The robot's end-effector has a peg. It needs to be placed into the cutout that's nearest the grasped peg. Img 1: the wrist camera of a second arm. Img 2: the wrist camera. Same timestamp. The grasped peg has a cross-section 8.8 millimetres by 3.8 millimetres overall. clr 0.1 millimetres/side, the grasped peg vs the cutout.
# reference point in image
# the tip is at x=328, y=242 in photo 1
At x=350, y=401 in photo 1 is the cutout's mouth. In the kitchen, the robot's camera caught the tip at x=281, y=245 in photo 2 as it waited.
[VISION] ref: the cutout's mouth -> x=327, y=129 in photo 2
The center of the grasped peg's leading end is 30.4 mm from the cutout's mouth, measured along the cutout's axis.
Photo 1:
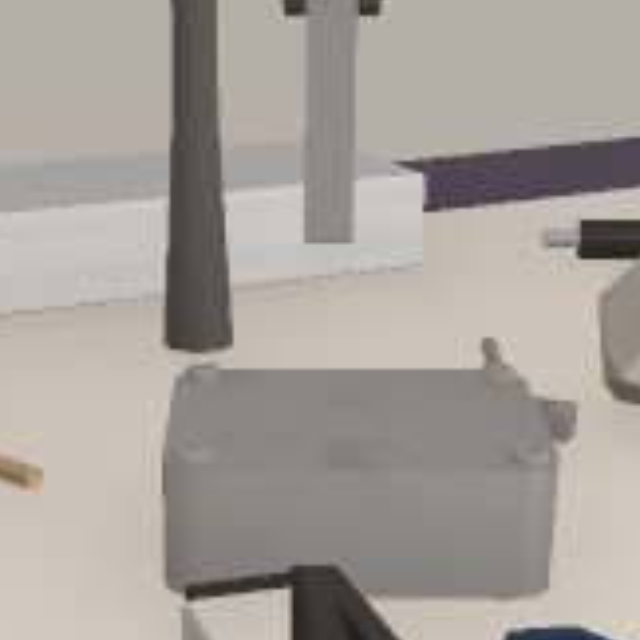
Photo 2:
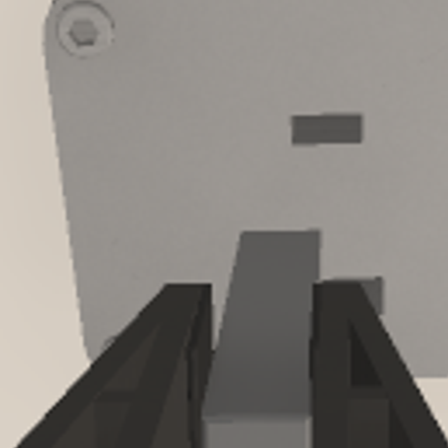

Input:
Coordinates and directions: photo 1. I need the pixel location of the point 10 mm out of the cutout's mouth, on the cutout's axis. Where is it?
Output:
x=352, y=350

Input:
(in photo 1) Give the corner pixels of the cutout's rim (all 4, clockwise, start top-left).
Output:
x=326, y=397, x=373, y=397, x=375, y=404, x=327, y=404

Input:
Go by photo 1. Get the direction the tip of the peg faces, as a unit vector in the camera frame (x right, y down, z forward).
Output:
[0.00, 0.97, 0.25]

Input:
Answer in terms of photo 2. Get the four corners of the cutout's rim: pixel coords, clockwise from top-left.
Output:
x=290, y=115, x=362, y=113, x=363, y=142, x=292, y=145

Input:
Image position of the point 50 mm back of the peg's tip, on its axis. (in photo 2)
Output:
x=259, y=412

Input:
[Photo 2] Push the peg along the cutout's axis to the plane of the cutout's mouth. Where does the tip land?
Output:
x=288, y=134

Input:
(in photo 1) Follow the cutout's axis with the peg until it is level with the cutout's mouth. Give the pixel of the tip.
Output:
x=325, y=401

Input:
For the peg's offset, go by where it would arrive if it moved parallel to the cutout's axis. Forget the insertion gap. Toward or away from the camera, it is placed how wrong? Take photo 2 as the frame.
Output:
Too far away from the camera

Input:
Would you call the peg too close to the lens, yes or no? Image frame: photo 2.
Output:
No

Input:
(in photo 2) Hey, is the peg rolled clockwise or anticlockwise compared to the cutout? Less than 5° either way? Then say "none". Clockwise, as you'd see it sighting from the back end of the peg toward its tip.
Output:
none

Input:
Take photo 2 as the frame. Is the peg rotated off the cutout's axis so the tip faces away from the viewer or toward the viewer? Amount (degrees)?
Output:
away, 11°

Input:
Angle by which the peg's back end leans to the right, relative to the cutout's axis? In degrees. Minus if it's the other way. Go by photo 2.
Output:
-1

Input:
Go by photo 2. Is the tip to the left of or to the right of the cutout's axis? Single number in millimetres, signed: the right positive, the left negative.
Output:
-5

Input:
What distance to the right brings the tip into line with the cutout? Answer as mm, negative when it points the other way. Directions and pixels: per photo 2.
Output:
5

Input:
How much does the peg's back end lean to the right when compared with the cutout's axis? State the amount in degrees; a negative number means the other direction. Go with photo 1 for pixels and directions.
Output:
0
